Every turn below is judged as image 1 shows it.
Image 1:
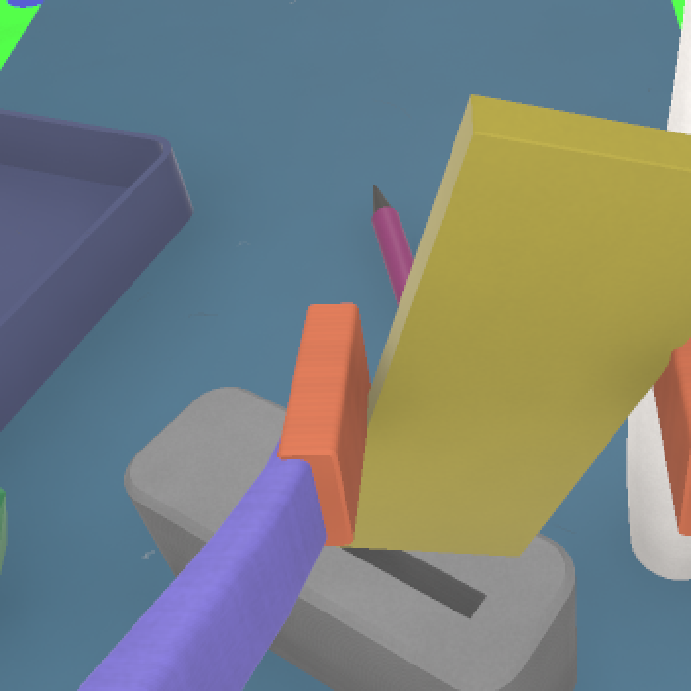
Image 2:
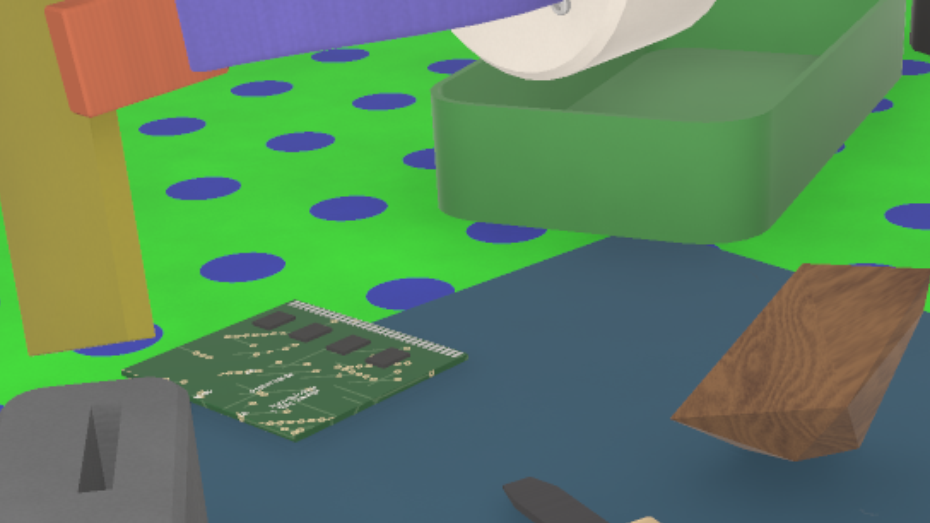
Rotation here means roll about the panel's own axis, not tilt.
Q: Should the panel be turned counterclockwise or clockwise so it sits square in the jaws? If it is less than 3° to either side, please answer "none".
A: none
